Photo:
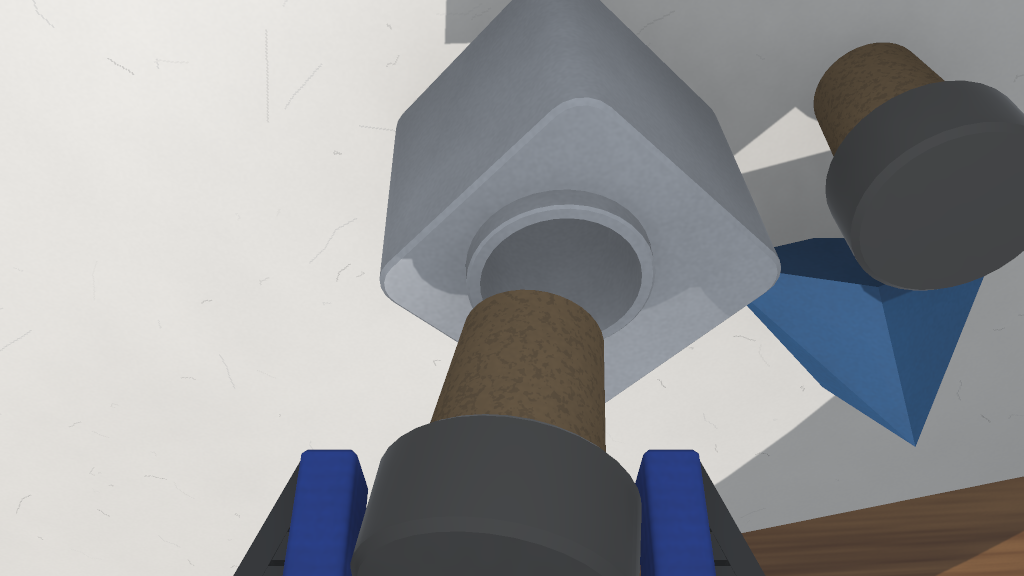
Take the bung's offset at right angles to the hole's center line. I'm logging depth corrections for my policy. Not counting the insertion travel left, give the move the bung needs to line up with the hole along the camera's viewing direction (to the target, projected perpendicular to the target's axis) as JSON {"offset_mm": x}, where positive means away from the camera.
{"offset_mm": -2.9}
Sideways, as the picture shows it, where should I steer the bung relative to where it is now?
Further right
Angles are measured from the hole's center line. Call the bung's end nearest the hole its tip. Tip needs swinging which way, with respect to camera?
Away from the camera.
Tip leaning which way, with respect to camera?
Toward the camera.
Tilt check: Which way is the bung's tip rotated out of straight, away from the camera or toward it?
The tip is rotated 1.7° toward the camera.
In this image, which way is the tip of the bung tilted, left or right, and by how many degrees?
Right, 10.5 degrees
